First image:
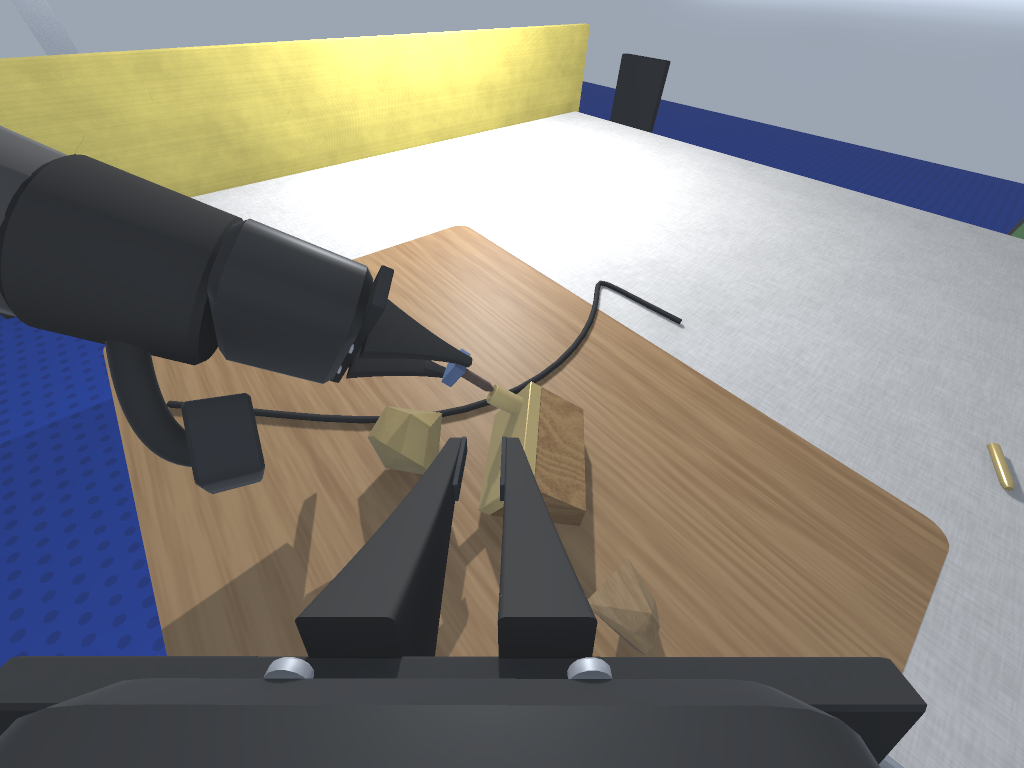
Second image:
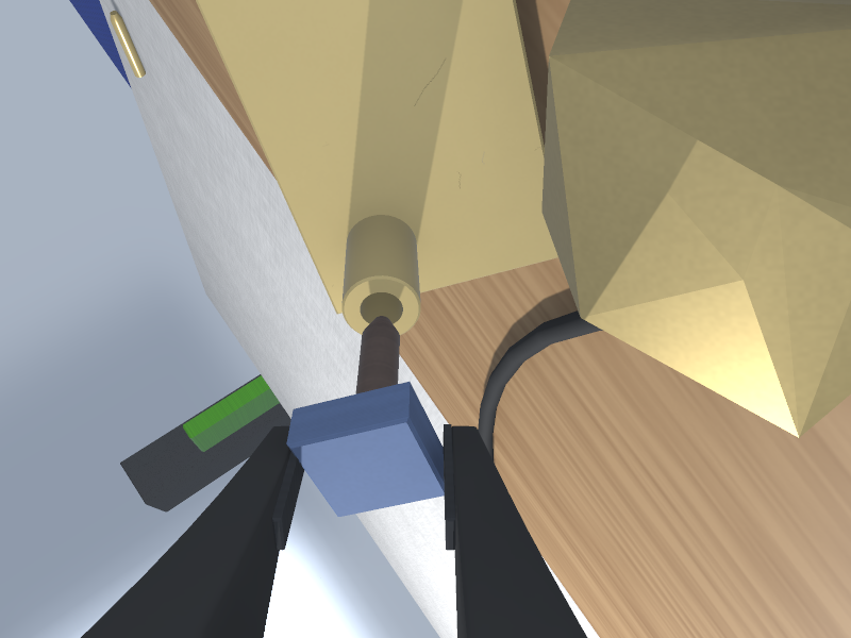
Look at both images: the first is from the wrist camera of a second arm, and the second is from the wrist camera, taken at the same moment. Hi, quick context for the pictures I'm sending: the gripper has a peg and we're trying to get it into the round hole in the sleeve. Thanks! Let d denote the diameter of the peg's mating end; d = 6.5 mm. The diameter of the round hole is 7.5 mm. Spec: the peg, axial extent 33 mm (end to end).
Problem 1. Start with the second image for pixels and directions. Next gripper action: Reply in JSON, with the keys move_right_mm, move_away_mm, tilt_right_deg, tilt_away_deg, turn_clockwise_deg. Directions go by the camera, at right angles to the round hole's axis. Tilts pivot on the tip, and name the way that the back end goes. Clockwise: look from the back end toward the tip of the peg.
{"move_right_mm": -0.1, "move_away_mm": -2.6, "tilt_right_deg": 3, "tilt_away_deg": -3, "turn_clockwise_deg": 0}
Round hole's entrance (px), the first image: (491,393)
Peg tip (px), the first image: (492,389)
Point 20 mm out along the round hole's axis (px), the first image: (465,380)
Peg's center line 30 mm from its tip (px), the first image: (454,367)
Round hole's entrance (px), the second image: (381,309)
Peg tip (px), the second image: (382,322)
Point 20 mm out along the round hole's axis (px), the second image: (381,388)
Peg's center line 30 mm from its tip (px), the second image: (371,457)
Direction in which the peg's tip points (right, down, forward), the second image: [0.00, -0.65, 0.76]
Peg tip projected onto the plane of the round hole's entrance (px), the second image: (382,321)
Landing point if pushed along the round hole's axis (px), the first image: (492,390)
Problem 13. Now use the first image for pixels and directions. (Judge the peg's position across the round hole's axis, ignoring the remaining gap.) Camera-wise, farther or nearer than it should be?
Farther
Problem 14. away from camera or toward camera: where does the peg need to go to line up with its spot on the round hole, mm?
toward camera, 1 mm
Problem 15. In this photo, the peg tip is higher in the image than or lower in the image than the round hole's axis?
Higher
